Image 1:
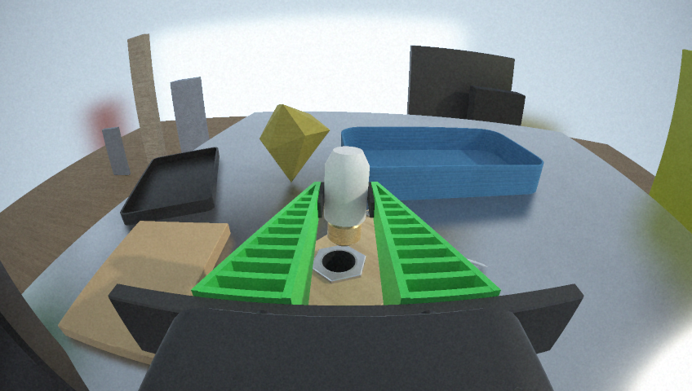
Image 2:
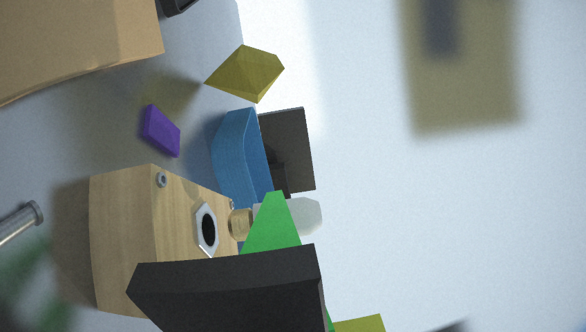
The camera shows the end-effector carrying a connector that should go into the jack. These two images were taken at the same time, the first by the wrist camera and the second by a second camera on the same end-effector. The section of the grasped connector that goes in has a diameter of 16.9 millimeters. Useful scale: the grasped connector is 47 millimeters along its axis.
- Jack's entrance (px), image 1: [338, 261]
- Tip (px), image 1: [343, 239]
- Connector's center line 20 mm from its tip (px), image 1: [345, 205]
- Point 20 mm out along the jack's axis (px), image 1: [338, 229]
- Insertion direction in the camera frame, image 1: [0.00, 0.88, 0.48]
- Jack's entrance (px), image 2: [208, 229]
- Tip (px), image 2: [230, 226]
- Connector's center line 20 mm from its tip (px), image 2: [268, 221]
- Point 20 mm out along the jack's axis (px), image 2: [245, 225]
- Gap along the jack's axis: 10.7 mm
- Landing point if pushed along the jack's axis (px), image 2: [212, 228]
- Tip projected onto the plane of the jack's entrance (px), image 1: [343, 255]
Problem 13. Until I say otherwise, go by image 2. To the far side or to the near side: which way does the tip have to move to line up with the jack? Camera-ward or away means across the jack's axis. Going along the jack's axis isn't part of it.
Near side
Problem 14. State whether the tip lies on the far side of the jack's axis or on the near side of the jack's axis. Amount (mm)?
5.0 mm to the far side
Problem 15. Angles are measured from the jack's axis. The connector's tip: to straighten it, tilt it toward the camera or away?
Away, by 4°.
